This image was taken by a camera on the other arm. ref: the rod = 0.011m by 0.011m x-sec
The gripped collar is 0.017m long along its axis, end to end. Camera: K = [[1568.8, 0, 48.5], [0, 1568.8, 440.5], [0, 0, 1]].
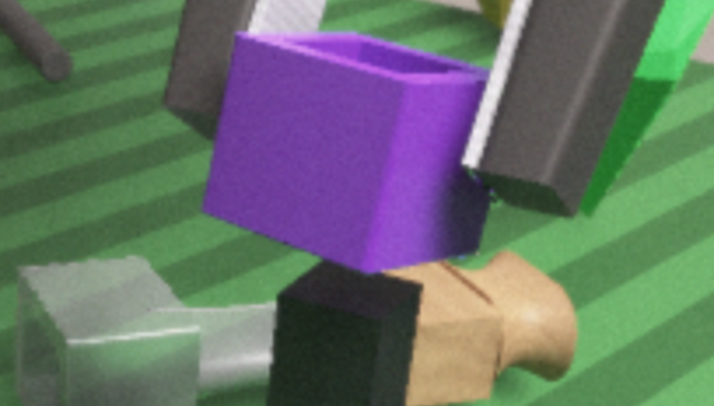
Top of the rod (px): [351, 288]
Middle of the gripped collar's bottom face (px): [339, 233]
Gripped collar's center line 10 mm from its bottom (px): [363, 131]
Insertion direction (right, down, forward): [-0.02, 0.87, 0.49]
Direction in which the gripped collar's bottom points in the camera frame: [-0.15, 0.91, 0.39]
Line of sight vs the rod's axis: 67 degrees
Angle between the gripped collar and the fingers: 21 degrees
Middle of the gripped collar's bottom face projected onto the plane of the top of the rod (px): [331, 297]
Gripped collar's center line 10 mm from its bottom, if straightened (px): [351, 133]

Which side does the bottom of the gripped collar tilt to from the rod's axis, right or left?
Left

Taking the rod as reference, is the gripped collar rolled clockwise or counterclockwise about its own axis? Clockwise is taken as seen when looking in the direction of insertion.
Clockwise

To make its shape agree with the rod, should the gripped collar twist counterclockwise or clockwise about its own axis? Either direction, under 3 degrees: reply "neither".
Counterclockwise

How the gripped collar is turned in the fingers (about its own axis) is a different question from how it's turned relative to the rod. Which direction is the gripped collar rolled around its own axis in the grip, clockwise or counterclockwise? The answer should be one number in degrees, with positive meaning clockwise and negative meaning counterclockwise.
13

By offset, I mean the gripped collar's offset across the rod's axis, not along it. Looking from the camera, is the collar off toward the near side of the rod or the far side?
Near side

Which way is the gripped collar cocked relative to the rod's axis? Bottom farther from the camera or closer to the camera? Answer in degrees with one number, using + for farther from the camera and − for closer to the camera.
-8

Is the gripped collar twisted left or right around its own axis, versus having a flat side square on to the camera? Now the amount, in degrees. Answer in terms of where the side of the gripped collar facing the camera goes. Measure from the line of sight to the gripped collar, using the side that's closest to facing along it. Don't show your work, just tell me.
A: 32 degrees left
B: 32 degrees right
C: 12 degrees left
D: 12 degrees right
A
